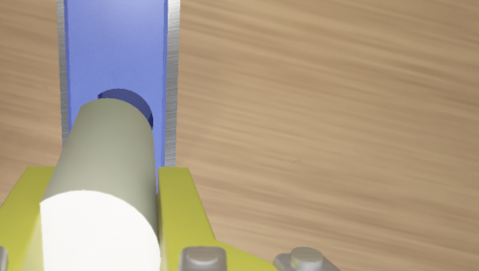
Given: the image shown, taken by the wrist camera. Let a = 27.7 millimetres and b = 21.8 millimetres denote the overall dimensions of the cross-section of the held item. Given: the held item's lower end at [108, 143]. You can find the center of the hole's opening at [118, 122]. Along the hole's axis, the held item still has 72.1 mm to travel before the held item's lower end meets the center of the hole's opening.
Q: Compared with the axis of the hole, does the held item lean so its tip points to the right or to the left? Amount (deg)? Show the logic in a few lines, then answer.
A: Tip at [108, 143]
50 mm back along its center line: [94, 213]
If it were straight, that would be at [96, 212]
The difference has a component of 1.9 px to the left
At about 4.56 px/mm, that's 1.9 / 4.56 = 0.4 mm
Its tail end leans asin(0.4 / 50) = 0° that way
So: 0°
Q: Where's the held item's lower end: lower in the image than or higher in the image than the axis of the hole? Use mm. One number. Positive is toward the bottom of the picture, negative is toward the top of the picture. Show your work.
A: Tip at [108, 143], hole at [118, 122]
Gap along the axis ≈ 72.1 mm
Pushed straight in, it lands at [116, 90]
Its miss has a component of 32.1 px toward the top of the picture
Scale that way ≈ 2.3 px/mm
Offset = 32.1 / 2.3 = 14.0 mm
So: -14.0
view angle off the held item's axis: 18°
